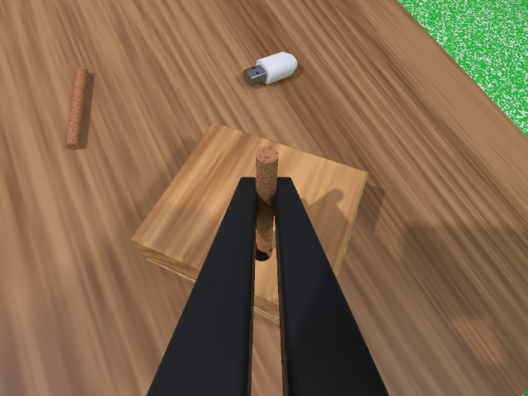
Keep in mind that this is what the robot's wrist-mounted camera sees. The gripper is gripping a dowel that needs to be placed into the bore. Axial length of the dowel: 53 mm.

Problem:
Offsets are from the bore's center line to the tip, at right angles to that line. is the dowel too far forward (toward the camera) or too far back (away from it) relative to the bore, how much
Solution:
too far back, 1.9 mm

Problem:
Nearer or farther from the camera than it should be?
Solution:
farther

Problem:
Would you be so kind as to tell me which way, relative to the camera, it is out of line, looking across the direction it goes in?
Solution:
Away from the camera

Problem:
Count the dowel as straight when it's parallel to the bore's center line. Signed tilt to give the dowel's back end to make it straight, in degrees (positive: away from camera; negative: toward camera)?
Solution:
-3°

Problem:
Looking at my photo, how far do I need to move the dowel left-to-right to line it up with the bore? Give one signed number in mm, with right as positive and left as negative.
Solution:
-1.0 mm
